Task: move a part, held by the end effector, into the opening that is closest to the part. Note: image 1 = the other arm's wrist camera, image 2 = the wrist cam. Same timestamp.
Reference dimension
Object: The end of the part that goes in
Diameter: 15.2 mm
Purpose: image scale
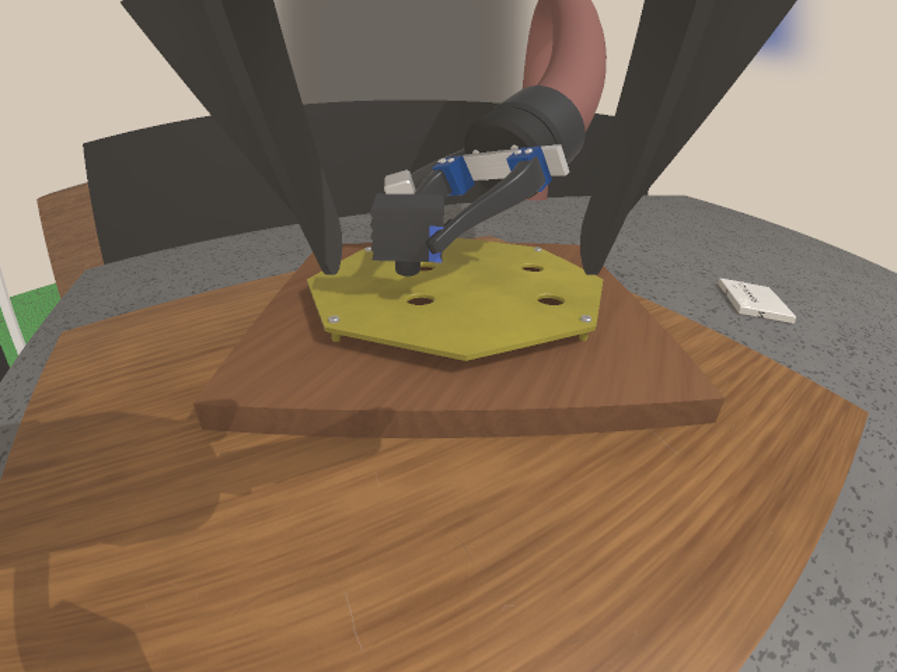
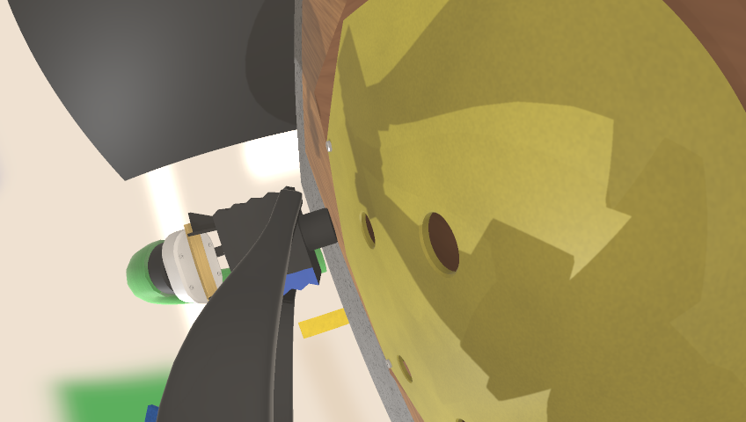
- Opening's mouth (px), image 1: [420, 298]
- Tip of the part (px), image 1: [407, 269]
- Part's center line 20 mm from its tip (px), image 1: [407, 240]
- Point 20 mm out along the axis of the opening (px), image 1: [419, 267]
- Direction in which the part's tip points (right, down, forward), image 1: [-0.05, 0.76, 0.64]
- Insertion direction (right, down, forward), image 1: [-0.01, 0.88, 0.47]
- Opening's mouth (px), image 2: [366, 230]
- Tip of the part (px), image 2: [332, 224]
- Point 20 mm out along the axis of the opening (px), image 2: [324, 242]
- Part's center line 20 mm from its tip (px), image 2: [286, 239]
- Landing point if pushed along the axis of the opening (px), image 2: [367, 214]
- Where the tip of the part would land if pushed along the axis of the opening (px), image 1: [408, 294]

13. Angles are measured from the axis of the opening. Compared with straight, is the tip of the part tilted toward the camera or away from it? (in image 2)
The tip is tilted 12° toward the camera.

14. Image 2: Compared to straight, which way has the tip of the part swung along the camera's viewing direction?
Toward the camera

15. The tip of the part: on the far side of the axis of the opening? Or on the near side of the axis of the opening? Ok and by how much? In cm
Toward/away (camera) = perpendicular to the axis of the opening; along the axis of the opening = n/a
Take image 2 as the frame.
0.81 cm to the near side

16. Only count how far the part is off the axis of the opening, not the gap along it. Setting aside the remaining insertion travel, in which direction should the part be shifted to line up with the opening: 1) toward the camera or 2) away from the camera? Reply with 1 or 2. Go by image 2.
2

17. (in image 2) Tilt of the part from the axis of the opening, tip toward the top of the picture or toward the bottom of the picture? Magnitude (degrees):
1° up
